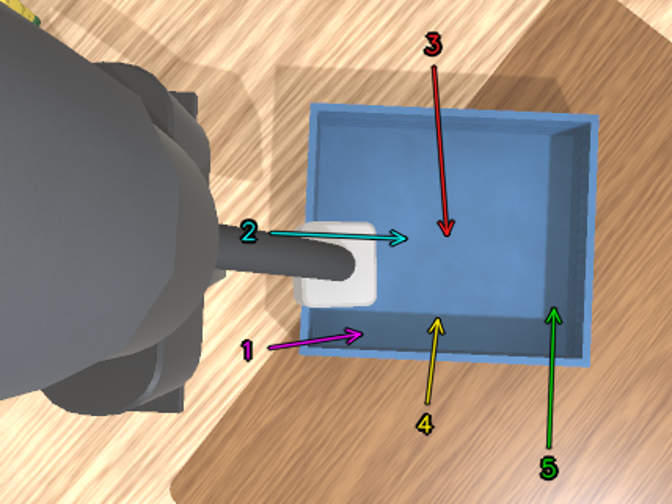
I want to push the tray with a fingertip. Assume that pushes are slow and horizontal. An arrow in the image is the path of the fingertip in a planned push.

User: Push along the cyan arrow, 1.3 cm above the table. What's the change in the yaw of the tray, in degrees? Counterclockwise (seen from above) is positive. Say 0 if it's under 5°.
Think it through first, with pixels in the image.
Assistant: The push goes from [271, 233] to [404, 238].
In the image, it goes mostly right.
The center of mass is at [444, 238].
The push's line passes through the center of mass.
Pushing right, through the center of mass, slides it with almost no turn.
Answer: 0
